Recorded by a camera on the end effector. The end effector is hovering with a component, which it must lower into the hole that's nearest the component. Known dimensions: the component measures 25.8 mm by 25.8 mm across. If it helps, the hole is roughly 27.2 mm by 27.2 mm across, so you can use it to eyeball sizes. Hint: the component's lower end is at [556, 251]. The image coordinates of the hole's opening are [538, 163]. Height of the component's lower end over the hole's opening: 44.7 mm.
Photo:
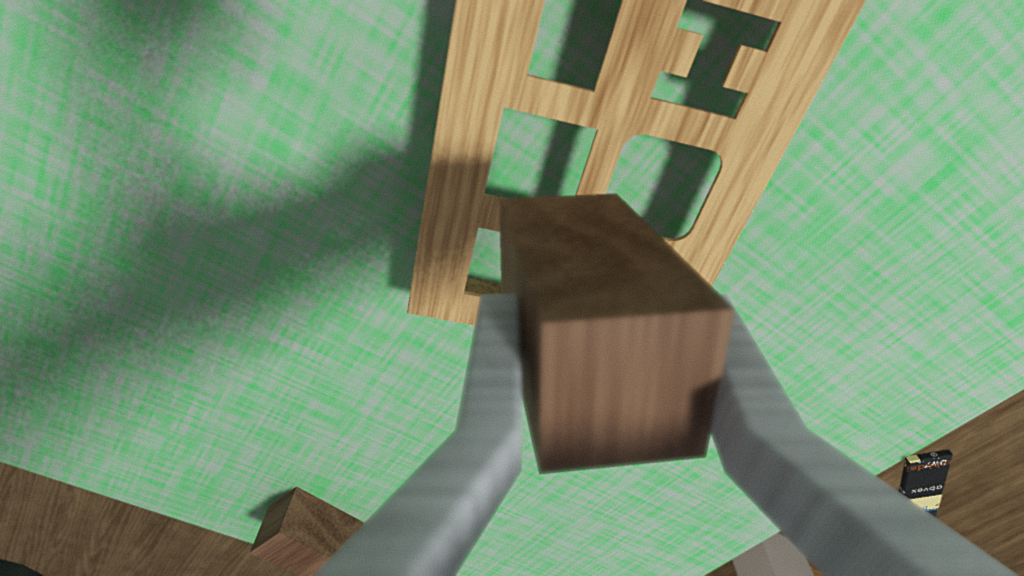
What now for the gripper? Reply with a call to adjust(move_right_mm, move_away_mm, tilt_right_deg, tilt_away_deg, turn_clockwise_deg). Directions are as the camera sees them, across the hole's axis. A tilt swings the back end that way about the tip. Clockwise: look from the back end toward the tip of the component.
adjust(-1.9, -3.1, -8, 7, 13)
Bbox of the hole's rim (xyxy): [483, 107, 598, 214]
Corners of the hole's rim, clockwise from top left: [503, 107], [598, 129], [570, 214], [483, 195]
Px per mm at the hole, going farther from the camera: 3.3
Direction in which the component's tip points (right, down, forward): [-0.12, -0.44, 0.89]
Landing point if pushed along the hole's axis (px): [546, 173]
